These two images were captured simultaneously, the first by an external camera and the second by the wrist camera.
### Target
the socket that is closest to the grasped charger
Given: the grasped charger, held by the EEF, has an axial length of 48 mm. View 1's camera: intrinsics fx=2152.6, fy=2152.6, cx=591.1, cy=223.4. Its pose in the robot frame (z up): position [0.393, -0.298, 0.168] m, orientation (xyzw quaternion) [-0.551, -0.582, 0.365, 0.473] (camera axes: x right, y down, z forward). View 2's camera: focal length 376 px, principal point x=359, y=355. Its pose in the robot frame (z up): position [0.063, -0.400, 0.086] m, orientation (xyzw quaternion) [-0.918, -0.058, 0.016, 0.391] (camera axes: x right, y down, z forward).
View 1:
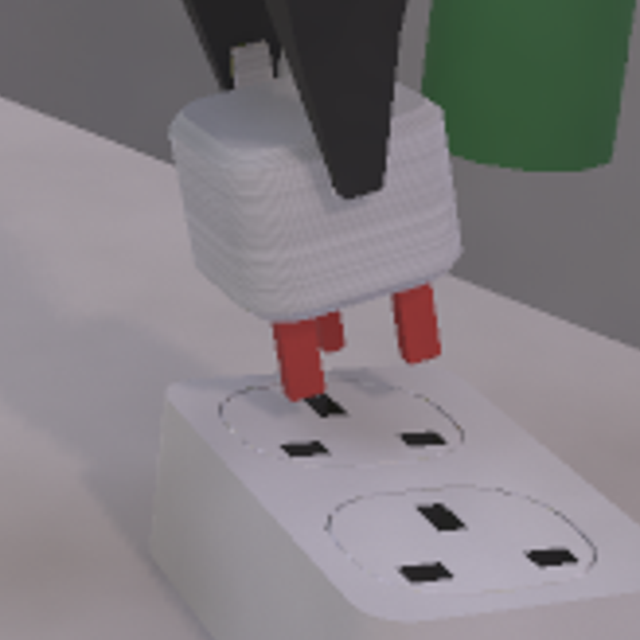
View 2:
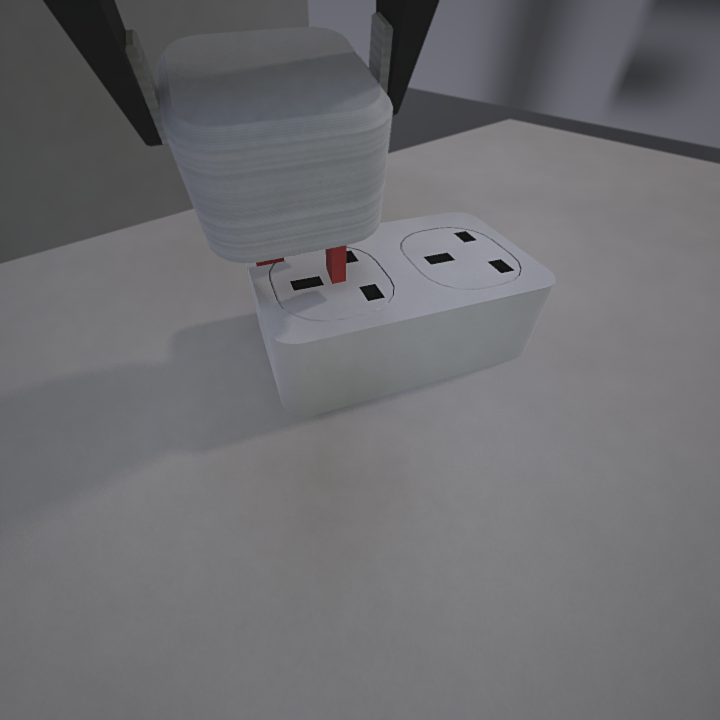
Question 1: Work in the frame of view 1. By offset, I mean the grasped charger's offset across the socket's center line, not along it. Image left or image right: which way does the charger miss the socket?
Image left
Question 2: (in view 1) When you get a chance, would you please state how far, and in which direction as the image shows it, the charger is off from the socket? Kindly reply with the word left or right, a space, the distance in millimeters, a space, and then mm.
left 1 mm
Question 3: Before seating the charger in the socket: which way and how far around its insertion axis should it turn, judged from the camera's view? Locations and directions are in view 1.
counterclockwise 2°
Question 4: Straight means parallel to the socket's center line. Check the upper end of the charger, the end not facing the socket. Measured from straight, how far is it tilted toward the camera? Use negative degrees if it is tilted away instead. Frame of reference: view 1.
3°
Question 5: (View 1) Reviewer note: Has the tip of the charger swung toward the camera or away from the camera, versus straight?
The tip has swung 3° away from the camera.
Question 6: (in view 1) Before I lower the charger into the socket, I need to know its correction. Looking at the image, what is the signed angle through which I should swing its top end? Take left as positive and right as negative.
-15°
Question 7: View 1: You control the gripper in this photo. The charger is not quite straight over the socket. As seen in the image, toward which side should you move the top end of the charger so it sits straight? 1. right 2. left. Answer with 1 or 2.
1
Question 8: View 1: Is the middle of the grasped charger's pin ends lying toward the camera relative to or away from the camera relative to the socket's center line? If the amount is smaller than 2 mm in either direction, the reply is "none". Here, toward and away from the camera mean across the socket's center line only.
away
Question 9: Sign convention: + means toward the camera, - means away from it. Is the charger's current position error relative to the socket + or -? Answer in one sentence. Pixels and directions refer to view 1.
The error is -.
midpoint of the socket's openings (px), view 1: x=341, y=422
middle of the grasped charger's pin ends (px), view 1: x=343, y=358
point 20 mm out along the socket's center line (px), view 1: x=355, y=315
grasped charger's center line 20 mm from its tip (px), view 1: x=326, y=255
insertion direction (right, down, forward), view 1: [-0.15, 0.95, 0.29]
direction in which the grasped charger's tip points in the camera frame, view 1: [0.11, 0.93, 0.36]
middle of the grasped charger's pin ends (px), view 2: x=294, y=255
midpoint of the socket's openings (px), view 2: x=330, y=278
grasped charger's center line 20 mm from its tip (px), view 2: x=286, y=196
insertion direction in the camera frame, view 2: [-0.02, 0.72, 0.69]
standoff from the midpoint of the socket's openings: 8 mm
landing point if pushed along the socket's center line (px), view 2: x=297, y=278
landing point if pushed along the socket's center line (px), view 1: x=338, y=399
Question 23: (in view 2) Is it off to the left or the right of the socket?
left
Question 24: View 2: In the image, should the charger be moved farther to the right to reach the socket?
Yes
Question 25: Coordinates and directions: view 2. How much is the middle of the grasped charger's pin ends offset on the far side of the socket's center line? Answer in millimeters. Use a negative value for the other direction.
+1
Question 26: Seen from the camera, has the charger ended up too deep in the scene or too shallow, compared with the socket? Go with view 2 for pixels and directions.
Too deep
